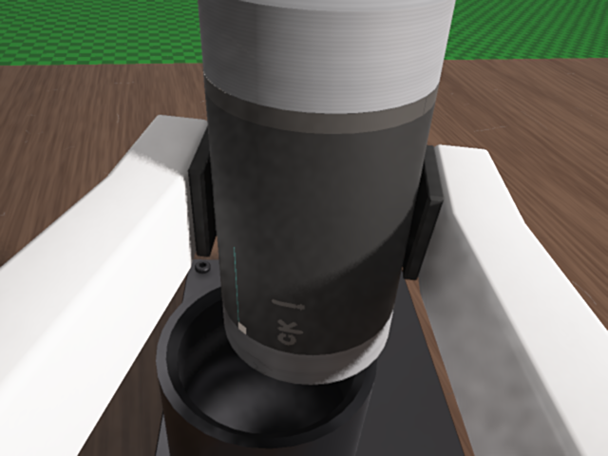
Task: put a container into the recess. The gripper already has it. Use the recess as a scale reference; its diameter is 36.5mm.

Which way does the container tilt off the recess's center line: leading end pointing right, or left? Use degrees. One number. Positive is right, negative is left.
2
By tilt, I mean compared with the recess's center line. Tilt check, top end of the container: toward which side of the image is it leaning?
Left
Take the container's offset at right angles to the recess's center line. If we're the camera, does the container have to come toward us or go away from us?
toward us
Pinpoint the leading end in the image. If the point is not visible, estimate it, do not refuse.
[306, 321]
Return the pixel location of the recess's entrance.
[268, 345]
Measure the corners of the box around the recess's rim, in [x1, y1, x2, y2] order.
[176, 283, 357, 426]
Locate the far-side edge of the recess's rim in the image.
[276, 283]
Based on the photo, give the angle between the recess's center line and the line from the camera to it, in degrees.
40
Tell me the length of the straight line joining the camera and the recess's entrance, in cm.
10.5 cm
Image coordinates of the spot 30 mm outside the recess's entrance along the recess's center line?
[275, 226]
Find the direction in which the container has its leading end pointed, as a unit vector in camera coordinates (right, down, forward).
[-0.03, 0.81, 0.59]
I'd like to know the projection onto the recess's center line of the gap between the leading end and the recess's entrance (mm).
3.9
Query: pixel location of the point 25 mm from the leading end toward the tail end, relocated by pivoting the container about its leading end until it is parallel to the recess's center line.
[318, 223]
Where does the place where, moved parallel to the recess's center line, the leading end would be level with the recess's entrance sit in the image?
[305, 334]
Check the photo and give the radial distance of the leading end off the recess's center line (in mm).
8.1
